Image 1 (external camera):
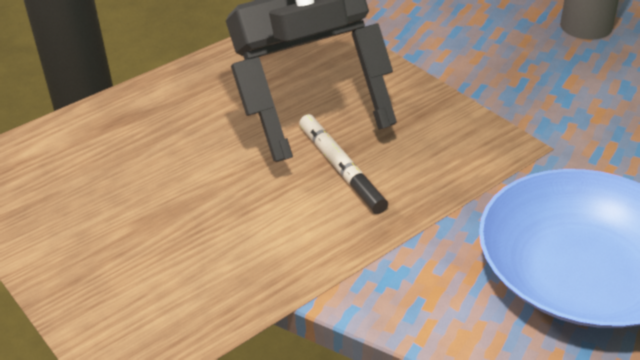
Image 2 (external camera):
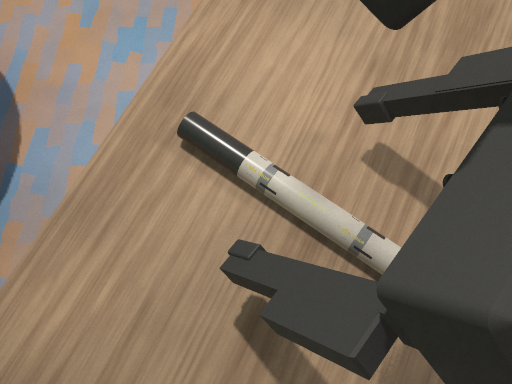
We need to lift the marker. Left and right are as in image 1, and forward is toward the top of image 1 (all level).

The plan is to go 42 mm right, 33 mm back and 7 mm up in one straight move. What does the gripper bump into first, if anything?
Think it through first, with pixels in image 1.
Path of the gripper's tip: (336, 143) to (386, 159)
Height above the table: 29 mm to 35 mm
Nothing is in the way.
Answer: Nothing
